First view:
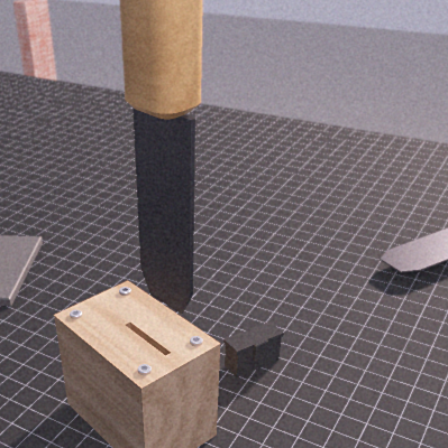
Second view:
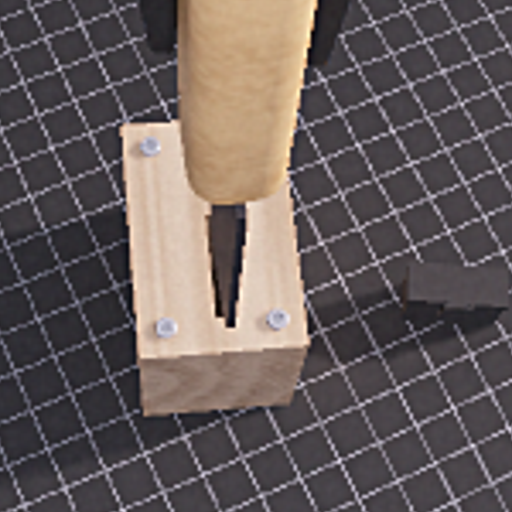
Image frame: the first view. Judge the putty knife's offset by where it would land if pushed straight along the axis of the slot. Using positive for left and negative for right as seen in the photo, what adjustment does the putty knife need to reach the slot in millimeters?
+6 mm

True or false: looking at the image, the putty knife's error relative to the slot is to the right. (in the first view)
True

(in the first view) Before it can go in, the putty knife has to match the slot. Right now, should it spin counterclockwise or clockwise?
clockwise

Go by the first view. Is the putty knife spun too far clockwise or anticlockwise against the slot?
anticlockwise

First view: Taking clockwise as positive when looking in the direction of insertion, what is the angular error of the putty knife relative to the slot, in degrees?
-3°

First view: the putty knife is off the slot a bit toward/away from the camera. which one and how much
toward, 10 mm

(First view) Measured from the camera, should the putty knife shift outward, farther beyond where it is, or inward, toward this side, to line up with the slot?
Outward

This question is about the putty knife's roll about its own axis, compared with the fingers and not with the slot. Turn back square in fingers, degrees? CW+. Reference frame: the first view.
+13°
